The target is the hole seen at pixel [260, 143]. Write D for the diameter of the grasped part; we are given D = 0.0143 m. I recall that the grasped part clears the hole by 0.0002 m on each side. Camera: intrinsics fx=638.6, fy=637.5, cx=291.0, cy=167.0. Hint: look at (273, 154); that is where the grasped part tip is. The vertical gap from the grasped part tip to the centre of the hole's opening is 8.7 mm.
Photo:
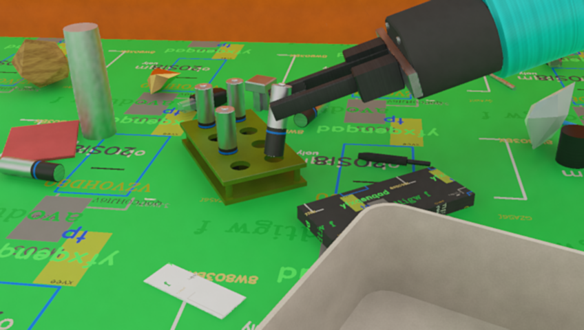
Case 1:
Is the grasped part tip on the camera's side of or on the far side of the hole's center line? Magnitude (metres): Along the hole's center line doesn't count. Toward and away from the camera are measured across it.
0.0362 m to the camera's side
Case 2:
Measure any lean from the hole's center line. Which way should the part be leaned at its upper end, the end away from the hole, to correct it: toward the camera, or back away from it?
Toward the camera
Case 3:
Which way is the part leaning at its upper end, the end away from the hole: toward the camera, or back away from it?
Back away from it
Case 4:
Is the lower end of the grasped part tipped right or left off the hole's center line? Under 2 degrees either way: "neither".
Left
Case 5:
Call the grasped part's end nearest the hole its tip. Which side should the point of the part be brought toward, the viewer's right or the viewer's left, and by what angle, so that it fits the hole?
The viewer's right, 9°
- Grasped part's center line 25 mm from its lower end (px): (277, 120)
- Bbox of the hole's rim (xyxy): [251, 139, 270, 148]
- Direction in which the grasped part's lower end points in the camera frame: [-0.12, 0.96, 0.24]
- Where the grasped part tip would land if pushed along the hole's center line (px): (274, 165)
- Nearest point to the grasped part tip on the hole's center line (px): (260, 133)
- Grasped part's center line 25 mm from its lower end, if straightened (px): (272, 122)
